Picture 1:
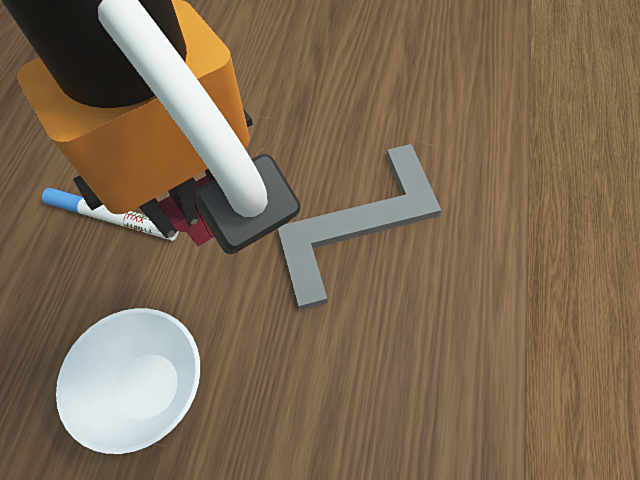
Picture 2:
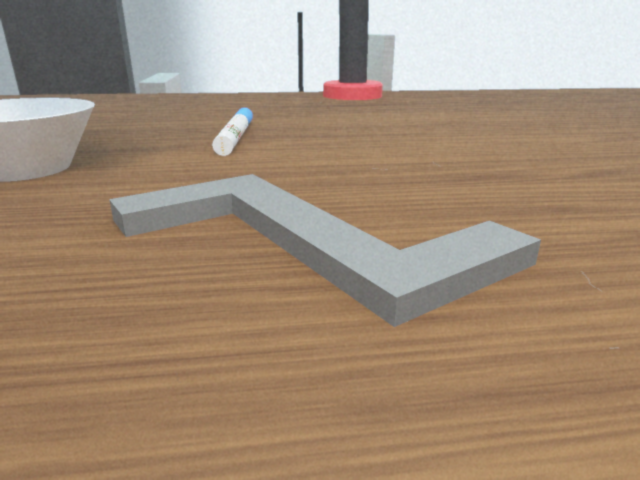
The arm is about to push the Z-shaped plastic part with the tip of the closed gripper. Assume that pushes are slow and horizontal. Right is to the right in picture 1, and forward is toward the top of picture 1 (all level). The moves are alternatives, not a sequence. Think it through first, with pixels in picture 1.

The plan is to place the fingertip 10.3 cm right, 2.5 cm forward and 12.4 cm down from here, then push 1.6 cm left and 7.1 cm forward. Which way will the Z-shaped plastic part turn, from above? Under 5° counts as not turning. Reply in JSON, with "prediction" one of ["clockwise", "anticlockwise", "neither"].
Center of mass: (359, 221)
Path: (350, 268) to (331, 202)
Looking along the push, its line passes 2.1 cm left of the center of mass.
Pushing on the left turns it clockwise.
Answer: {"prediction": "clockwise"}

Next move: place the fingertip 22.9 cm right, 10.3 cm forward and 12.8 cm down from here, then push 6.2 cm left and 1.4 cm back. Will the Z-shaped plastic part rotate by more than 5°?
Center of mass: (359, 221)
Path: (475, 196) to (413, 209)
Looking along the push, its line passes 0.1 cm right of the center of mass.
That leaves almost no lever to turn it.
Answer: No.

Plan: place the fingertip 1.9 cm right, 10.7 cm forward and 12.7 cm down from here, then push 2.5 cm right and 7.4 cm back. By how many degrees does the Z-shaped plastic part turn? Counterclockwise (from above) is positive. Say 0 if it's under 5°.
Center of mass: (359, 221)
Path: (264, 194) to (287, 261)
Looking along the push, its line passes 7.8 cm right of the center of mass.
Pushing on the right turns it counterclockwise.
Answer: 20
